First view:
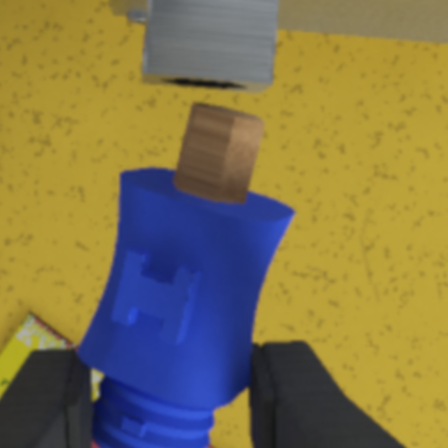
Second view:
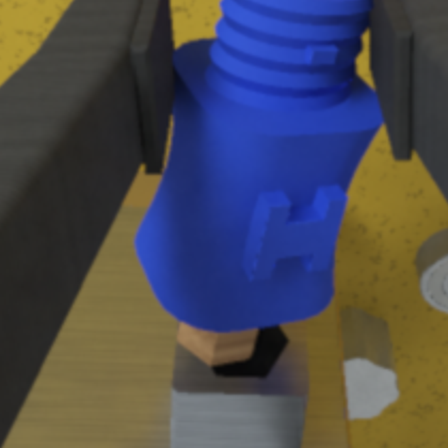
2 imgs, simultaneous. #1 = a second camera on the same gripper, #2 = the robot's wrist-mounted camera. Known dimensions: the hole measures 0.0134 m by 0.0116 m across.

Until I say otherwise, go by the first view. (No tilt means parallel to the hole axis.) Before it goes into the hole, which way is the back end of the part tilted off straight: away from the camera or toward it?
The back end is tilted 9.8° away from the camera.

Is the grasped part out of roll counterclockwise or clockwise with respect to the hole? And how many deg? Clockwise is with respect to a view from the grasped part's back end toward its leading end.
23.2° counterclockwise

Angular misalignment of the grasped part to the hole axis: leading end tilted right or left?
Right

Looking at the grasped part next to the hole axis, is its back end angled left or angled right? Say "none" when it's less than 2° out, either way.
Left

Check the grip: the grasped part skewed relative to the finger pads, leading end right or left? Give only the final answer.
Right

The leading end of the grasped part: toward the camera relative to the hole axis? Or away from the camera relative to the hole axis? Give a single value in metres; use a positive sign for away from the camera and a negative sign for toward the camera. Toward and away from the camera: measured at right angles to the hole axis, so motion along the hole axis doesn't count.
-0.002

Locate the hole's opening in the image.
(204, 83)

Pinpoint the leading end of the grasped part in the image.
(228, 111)

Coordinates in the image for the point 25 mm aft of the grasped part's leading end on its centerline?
(187, 276)

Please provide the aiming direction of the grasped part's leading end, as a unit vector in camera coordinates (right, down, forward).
[0.23, -0.96, -0.14]

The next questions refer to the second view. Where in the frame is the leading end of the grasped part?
(215, 334)

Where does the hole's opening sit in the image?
(242, 339)

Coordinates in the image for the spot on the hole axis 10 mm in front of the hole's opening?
(245, 291)

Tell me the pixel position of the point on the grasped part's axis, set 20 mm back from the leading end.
(246, 212)

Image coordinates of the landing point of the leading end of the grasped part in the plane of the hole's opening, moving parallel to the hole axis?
(214, 353)

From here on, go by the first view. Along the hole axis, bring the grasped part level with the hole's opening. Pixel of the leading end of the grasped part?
(230, 84)

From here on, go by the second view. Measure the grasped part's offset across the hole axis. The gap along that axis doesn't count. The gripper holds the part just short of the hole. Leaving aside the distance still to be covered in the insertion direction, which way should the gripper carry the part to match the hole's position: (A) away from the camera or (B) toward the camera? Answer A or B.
A
